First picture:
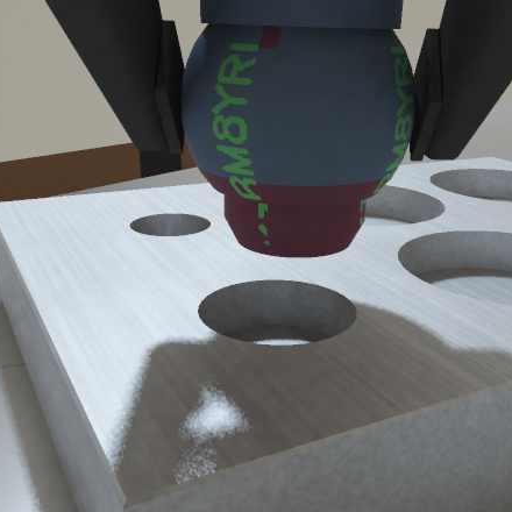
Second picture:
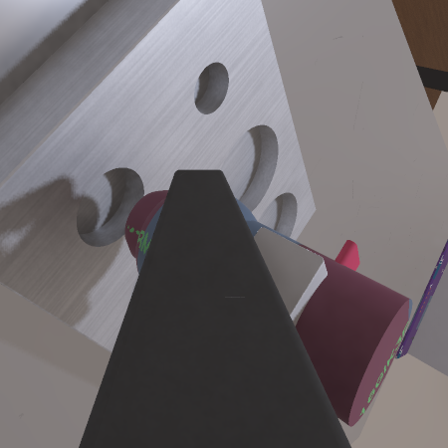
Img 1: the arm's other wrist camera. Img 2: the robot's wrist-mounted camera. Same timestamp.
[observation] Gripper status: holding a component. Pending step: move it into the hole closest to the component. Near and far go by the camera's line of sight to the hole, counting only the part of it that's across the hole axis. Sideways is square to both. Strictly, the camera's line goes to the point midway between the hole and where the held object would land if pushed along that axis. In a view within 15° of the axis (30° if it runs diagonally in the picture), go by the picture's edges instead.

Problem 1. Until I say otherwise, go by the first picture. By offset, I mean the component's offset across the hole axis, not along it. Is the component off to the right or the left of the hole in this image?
The right
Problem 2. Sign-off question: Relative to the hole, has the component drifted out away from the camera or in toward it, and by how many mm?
Out away from the camera, 5.9 mm
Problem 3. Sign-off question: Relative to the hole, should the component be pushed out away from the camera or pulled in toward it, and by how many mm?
In toward the camera, 5.9 mm
